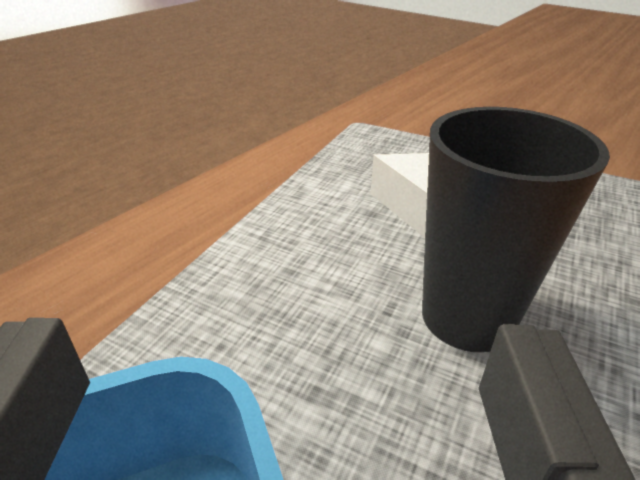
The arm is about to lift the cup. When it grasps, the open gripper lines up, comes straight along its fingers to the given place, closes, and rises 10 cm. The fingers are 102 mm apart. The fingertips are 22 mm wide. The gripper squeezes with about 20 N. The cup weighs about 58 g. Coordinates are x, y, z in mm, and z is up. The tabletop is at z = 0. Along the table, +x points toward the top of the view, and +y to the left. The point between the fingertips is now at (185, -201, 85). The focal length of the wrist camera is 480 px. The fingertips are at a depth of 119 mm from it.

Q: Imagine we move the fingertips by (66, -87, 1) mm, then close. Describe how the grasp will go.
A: A finger catches its edge, and pushes it aside.

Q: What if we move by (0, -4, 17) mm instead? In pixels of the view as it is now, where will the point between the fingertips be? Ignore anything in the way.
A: (297, 304)

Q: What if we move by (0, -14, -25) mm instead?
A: (335, 414)

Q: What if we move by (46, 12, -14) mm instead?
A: (256, 275)

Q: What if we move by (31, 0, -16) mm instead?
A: (290, 311)

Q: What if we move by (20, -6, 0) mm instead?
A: (308, 299)

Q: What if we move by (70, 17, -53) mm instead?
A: (258, 307)

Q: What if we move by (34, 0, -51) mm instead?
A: (293, 373)

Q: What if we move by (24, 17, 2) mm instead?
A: (228, 284)
